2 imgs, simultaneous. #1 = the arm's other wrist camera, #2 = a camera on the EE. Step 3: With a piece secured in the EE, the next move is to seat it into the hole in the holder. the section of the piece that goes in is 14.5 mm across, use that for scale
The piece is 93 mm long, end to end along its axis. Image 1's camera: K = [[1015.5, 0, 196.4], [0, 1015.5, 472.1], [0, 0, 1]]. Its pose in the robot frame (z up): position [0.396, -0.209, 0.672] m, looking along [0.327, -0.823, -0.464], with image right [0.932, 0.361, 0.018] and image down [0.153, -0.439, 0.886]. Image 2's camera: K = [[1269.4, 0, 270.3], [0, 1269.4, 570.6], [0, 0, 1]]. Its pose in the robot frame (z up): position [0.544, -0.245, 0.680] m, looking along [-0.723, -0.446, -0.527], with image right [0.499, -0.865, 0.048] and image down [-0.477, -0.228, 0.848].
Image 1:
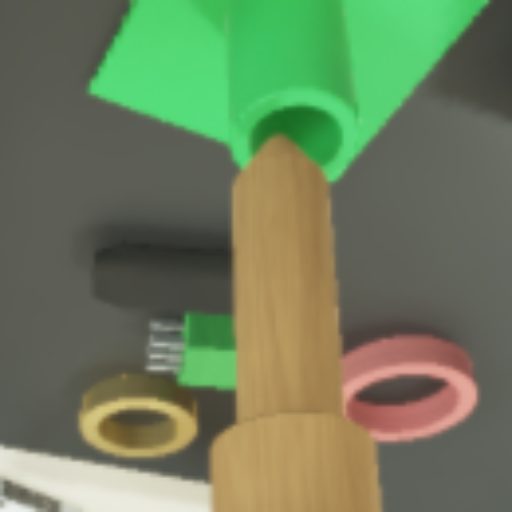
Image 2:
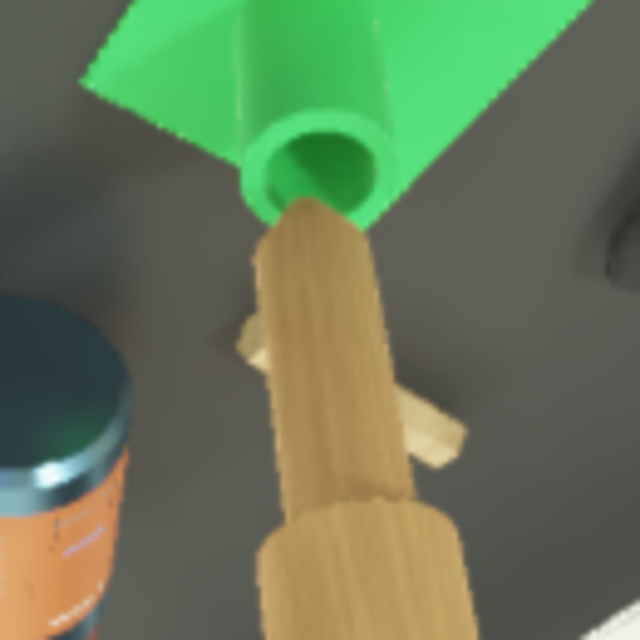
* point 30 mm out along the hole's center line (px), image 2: (338, 357)
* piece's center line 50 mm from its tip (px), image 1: (291, 435)
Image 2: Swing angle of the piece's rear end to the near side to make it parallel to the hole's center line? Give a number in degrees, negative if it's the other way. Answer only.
+2
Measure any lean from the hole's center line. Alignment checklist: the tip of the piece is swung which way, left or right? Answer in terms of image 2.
left
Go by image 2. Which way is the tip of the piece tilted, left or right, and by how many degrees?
Left, 3 degrees
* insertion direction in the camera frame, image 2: [-0.05, -0.85, 0.53]
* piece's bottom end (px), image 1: (278, 145)
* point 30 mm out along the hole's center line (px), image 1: (308, 296)
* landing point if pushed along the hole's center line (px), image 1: (277, 134)
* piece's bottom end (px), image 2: (304, 207)
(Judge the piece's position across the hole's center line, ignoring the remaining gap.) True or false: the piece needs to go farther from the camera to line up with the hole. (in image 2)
False
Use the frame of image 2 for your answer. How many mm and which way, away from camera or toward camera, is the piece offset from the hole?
2.4 mm away from the camera.
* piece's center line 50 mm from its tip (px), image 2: (355, 536)
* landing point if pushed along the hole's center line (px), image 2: (303, 194)
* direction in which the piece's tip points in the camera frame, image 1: [0.00, -0.91, 0.42]
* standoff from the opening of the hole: 2.3 mm
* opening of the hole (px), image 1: (295, 142)
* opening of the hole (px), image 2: (320, 178)
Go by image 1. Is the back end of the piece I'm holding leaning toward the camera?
No.
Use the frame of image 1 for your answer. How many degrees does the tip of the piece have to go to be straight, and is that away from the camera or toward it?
3°, away from the camera
